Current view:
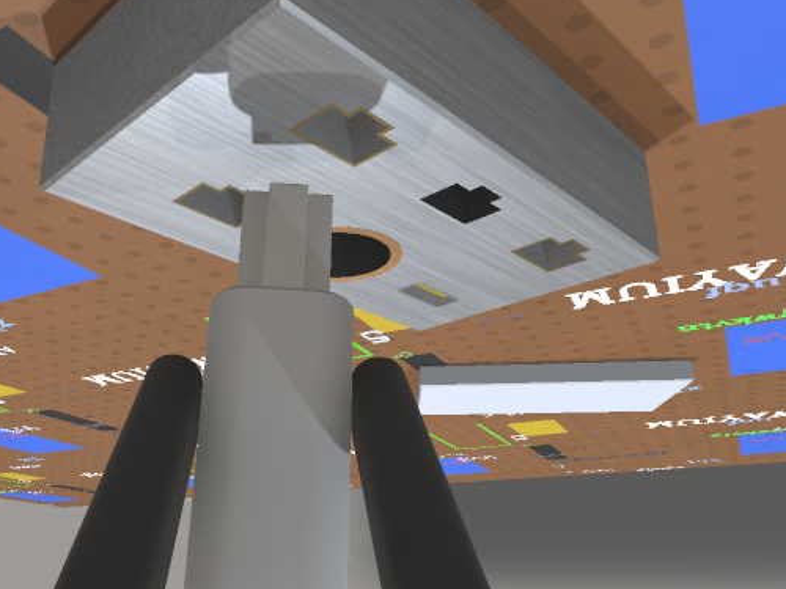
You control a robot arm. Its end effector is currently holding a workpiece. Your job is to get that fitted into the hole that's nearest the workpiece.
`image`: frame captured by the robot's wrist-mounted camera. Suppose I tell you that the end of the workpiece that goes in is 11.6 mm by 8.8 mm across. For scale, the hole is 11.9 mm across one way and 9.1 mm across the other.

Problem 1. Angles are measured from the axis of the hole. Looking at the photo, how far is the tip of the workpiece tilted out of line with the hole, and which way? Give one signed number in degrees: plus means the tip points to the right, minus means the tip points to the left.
2°
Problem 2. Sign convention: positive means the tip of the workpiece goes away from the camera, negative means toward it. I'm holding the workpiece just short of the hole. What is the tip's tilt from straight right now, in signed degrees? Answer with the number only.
2
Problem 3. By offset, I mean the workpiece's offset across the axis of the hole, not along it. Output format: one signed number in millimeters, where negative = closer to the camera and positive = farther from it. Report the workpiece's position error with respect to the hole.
3.0
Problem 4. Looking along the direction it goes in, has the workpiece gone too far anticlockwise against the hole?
Yes
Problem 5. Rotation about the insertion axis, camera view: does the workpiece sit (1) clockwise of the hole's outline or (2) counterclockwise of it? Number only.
2
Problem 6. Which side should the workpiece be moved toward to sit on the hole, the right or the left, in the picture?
right
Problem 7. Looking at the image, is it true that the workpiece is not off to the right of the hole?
Yes
